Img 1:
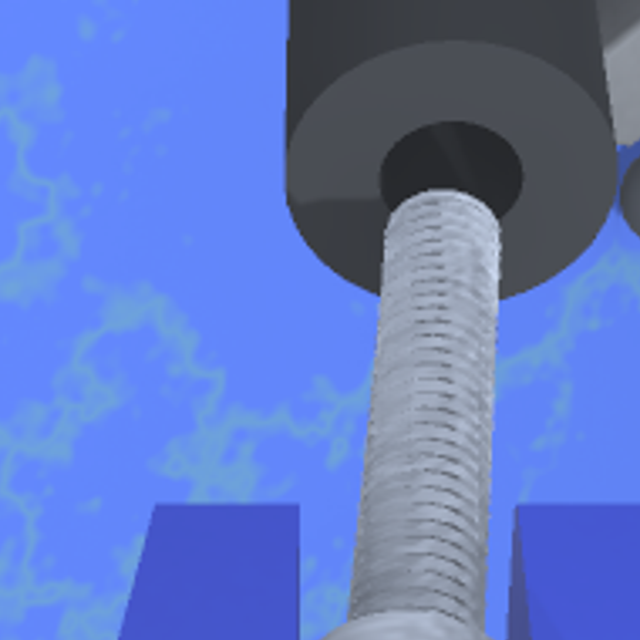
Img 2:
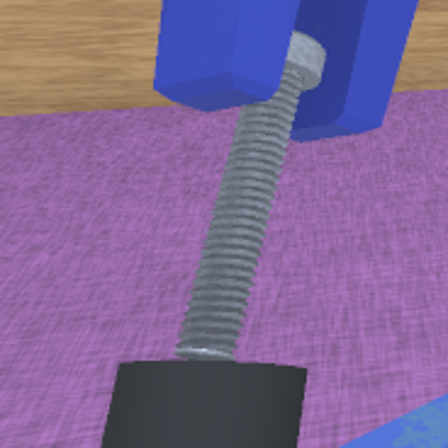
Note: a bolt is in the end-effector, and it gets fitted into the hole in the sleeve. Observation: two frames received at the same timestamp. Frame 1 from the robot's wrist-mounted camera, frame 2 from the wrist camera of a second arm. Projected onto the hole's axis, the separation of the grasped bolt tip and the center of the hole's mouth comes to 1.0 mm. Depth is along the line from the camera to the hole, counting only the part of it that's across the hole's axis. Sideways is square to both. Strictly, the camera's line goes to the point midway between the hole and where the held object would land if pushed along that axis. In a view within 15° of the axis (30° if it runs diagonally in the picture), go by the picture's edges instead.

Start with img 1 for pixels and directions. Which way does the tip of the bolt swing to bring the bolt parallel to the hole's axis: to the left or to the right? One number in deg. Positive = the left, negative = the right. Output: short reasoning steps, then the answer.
Tip at [444, 233]
20 mm back along its center line: [424, 502]
If it were straight, that would be at [459, 508]
The difference has a component of 34.2 px to the left
At about 22.21 px/mm, that's 34.2 / 22.21 = 1.5 mm
Its rear end leans asin(1.5 / 20) = 4° that way, so its tip points to the right
Answer: 4
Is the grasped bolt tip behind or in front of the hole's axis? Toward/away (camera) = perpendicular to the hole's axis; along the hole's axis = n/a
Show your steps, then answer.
Img 1: tip at [444, 233], hole at [451, 179]
Img 2: tip at [203, 358], hole at [216, 367]
Let g be the gap along the axis, d the offset away from img 1's camera, and s the offset to the right in img 1
s ≈ -0.5 mm
In img 1 it looks 2.7 mm out along the axis: 0.61 g + 0.8 d = 2.7
In img 2 it looks 0.9 mm out along the axis: 1.0 g - 0.05 d + 0.04 s = 0.9
Solving: g = 1.0 mm, d = 2.6 mm
Answer: Behind
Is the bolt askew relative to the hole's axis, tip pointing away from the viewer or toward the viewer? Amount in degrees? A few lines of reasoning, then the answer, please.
Tip at [444, 233]
20 mm back along its center line: [424, 502]
If it were straight, that would be at [459, 508]
The difference has a component of 6.4 px toward the viewer
At about 15.89 px/mm, that's 6.4 / 15.89 = 0.4 mm
Its rear end leans asin(0.4 / 20) = 1° that way, so its tip points away from the viewer
Answer: 1° away
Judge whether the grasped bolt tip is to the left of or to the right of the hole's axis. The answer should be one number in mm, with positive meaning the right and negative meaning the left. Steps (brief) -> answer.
Tip at [444, 233], hole at [451, 179]
Gap along the axis ≈ 1.0 mm
Pushed straight in, it lands at [443, 220]
Its miss has a component of 9.9 px to the left
Scale that way ≈ 19.62 px/mm
Offset = 9.9 / 19.62 = 0.5 mm
Answer: -0.5
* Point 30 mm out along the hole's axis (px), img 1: [476, 614]
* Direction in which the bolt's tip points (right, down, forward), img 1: [0.08, -0.63, 0.77]
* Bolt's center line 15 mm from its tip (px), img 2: [242, 211]
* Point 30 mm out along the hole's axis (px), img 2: [267, 81]
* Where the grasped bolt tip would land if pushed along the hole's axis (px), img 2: [201, 368]
